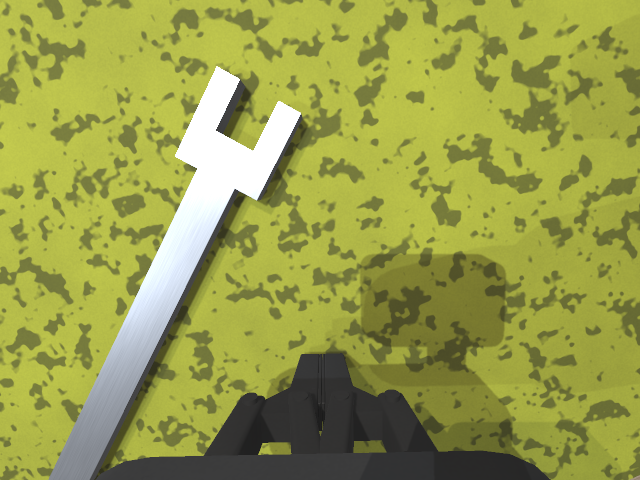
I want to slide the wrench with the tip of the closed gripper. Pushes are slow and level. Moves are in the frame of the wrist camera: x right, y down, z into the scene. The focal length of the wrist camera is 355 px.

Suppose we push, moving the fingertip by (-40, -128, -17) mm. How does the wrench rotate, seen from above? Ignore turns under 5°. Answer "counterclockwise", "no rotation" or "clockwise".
counterclockwise
